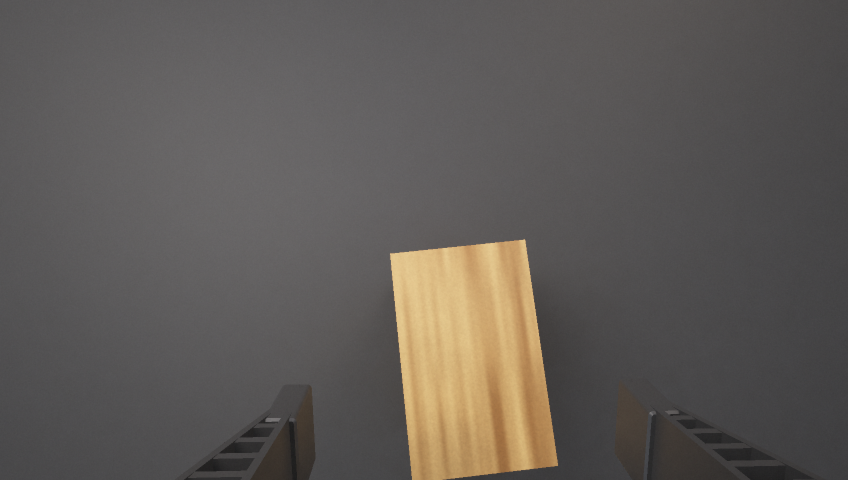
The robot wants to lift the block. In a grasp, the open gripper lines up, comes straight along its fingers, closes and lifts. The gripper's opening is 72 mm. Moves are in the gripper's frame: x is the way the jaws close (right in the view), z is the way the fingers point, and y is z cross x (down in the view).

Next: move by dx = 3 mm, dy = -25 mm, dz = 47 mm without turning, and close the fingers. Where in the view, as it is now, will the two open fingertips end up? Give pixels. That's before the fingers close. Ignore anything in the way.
(350, 273) and (571, 270)

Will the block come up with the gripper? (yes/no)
yes

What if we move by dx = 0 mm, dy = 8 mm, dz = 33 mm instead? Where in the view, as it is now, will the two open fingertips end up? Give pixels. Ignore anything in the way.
(337, 386) and (570, 382)

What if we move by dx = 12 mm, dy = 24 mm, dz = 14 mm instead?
(374, 474) and (634, 469)

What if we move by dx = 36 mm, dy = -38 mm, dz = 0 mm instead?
(467, 266) and (783, 261)
